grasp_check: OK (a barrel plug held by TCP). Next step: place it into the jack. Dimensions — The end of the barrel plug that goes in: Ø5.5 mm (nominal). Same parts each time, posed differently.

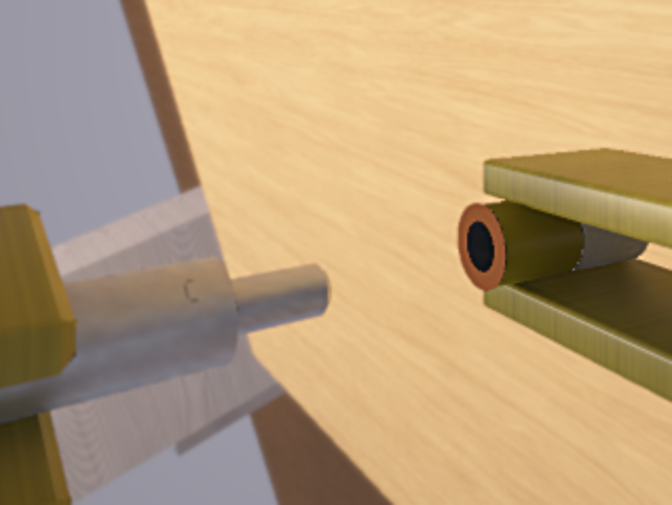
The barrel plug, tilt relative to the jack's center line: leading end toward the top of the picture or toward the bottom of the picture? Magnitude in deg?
2° up
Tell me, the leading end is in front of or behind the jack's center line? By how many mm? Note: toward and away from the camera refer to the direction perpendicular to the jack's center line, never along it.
0.2 mm in front
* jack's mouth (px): (480, 246)

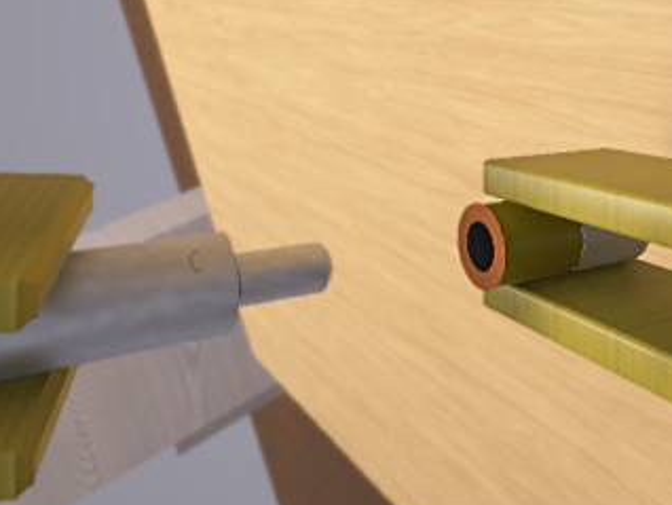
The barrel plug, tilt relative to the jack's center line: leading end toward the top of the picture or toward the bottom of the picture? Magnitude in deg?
0°
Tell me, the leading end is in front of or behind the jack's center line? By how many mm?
2.4 mm behind
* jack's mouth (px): (480, 246)
